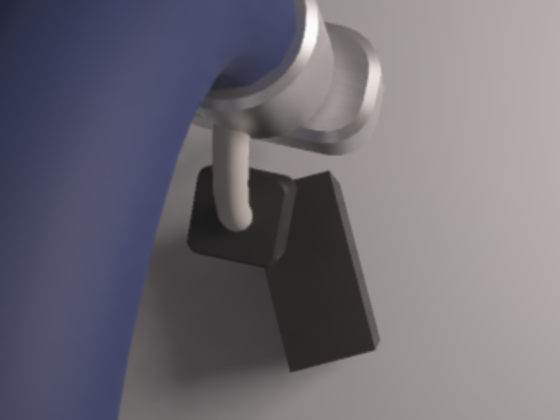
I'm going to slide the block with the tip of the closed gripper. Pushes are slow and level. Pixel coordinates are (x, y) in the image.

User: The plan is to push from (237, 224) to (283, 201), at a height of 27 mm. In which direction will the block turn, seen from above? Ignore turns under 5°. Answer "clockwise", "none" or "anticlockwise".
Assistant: clockwise
